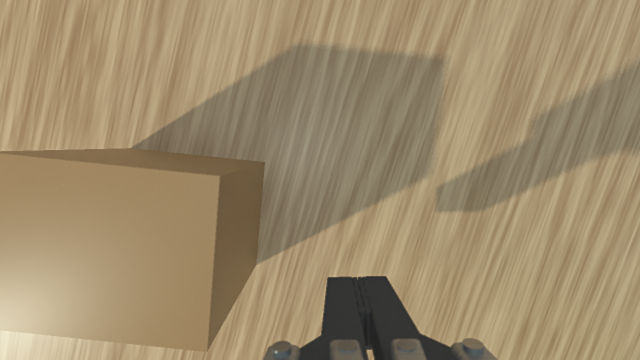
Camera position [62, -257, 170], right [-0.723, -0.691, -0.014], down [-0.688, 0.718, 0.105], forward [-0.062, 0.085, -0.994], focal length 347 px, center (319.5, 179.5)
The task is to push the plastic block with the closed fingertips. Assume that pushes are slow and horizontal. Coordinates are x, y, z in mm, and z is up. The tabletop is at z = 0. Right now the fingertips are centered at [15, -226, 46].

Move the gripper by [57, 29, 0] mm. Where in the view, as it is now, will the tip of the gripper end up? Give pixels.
[190, 243]

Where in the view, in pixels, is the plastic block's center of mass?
[159, 224]

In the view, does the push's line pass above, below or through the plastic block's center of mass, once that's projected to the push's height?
Through it

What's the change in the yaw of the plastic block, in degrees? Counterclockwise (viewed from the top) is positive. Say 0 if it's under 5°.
0

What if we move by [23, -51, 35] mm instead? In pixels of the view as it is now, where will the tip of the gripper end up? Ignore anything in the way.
[444, 153]

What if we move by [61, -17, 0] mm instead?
[269, 144]

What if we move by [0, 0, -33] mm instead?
[350, 262]

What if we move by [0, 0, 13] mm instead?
[360, 308]
